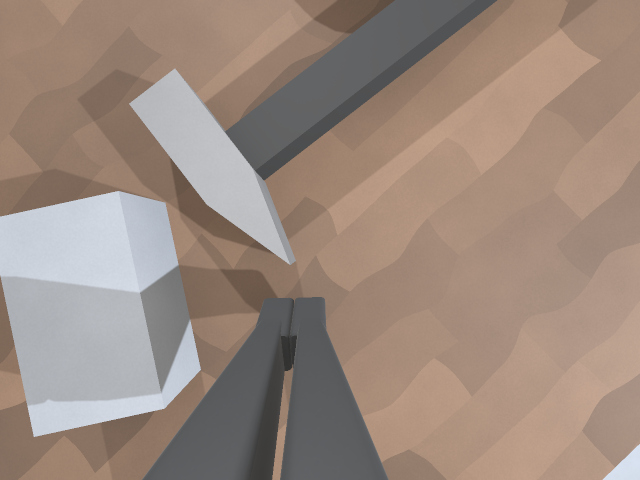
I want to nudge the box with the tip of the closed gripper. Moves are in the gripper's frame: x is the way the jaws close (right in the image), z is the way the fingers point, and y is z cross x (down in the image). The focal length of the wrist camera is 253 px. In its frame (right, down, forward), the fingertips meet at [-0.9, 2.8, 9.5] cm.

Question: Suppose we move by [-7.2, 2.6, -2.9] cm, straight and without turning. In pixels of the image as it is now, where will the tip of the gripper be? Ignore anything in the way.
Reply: [64, 447]

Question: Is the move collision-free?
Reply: No.

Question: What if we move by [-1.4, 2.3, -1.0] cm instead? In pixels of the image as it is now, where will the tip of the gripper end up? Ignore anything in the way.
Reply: [259, 381]

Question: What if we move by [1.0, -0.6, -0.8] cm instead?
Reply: [322, 316]

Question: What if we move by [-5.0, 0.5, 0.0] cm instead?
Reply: [165, 327]
